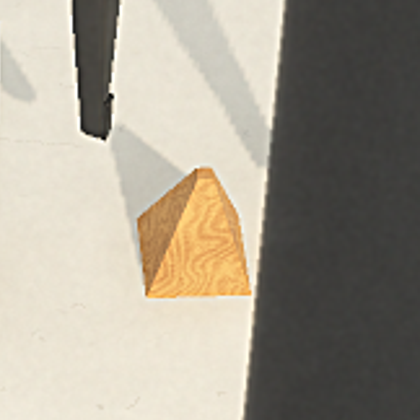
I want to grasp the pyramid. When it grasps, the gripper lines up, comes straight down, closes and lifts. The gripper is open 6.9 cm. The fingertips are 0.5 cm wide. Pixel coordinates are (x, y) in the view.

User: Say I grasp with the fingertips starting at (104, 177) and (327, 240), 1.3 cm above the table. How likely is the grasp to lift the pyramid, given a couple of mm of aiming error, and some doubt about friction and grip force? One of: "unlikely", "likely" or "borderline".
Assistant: borderline
